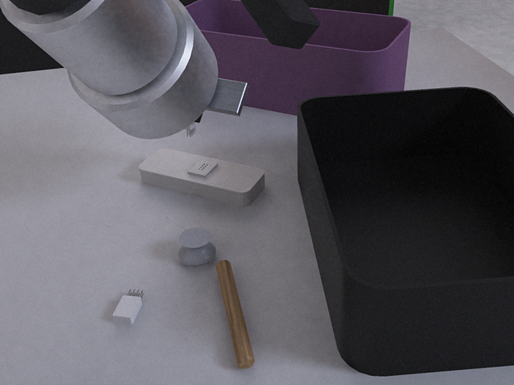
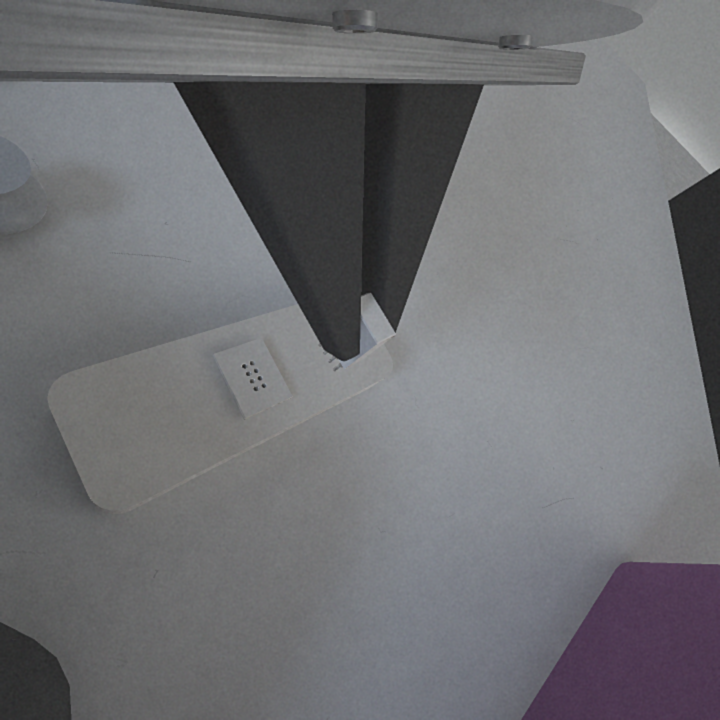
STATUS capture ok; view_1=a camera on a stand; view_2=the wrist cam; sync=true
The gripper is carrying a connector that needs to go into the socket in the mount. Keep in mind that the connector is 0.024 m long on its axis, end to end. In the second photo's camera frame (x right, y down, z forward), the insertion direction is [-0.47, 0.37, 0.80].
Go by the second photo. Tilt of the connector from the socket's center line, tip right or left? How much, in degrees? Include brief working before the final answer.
Tip at (331,355)
20 mm back along its center line: (365,324)
If it were straight, that would be at (367,321)
The difference has a component of 1.8 px left
At about 3.99 px/mm, that's 1.8 / 3.99 = 0.5 mm
Its back end leans asin(0.5 / 20) = 1° that way, so its tip points right
So: right, 1 degree

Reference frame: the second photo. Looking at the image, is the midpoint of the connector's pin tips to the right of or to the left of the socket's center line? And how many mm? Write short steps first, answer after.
Tip at (331,355), socket at (254,375)
Gap along the axis ≈ 22.6 mm
Pushed straight in, it lands at (300,383)
Its miss has a component of 47.2 px right
Scale that way ≈ 3.24 px/mm
Offset = 47.2 / 3.24 = 14.6 mm
So: right, 14.6 mm

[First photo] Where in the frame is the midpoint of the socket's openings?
(203,166)

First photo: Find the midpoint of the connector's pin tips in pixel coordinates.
(191,134)

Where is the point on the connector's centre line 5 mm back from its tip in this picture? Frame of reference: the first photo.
(190,128)

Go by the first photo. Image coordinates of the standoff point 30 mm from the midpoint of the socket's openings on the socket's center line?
(199,133)

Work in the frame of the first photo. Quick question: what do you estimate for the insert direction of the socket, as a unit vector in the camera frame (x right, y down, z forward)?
[0.04, 0.83, 0.55]

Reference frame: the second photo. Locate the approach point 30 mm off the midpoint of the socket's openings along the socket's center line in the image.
(287,332)

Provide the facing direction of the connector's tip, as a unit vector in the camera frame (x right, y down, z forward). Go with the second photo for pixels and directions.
[-0.45, 0.34, 0.82]

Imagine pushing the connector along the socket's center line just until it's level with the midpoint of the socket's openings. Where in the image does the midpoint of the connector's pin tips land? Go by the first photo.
(194,159)
